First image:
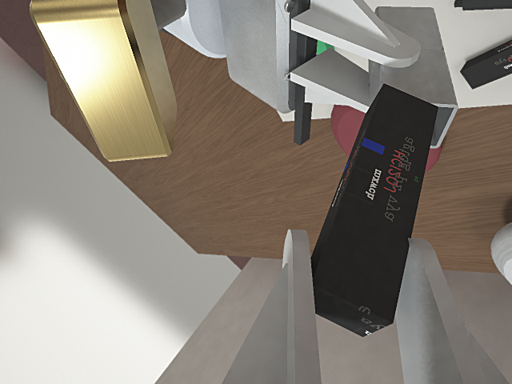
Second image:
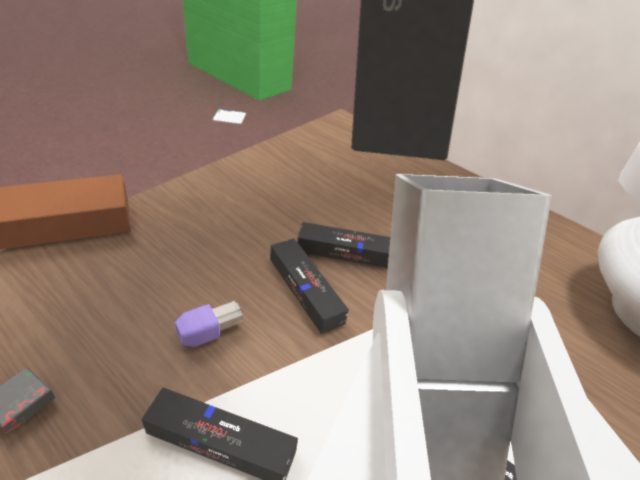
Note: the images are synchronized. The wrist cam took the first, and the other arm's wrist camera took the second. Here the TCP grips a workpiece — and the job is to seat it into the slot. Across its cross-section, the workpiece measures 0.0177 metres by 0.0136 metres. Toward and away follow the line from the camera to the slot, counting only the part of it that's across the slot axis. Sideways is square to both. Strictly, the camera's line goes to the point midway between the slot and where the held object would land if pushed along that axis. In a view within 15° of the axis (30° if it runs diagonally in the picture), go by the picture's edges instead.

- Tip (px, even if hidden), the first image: (400, 109)
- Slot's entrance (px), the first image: (411, 125)
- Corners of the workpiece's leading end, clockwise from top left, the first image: (384, 84), (436, 106), (414, 133), (367, 113)
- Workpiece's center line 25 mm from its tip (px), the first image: (383, 164)
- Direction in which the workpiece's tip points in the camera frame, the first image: [0.40, -0.74, 0.54]
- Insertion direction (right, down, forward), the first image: [0.16, -0.79, 0.59]
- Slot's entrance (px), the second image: (463, 183)
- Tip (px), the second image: (403, 140)
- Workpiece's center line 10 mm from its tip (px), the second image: (411, 73)
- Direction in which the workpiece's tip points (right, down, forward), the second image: [-0.03, 0.88, 0.47]
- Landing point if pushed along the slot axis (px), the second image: (399, 185)
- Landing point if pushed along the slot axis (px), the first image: (398, 95)
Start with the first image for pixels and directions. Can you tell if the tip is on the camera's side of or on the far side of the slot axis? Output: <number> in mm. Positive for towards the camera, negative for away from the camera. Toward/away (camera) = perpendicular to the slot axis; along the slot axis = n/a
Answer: +14.6
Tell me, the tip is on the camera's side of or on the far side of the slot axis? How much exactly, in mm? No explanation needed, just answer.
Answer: Camera's side, 14.6 mm
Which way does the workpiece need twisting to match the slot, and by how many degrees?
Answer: Counterclockwise, 14°
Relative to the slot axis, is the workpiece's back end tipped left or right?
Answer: Left
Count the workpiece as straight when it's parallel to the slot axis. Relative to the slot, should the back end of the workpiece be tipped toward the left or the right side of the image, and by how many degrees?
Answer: Toward the right side, 13 degrees
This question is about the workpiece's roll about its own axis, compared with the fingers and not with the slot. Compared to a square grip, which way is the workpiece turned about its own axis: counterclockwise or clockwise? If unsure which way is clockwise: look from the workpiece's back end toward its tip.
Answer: Clockwise
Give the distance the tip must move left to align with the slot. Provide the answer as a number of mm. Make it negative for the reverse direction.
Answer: -2.9
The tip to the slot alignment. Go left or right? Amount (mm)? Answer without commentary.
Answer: Right, 2.9 mm
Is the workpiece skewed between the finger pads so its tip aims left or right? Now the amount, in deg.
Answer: Right, 21 degrees
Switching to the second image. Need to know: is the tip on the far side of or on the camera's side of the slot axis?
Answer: Camera's side
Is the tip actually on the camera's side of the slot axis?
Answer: Yes
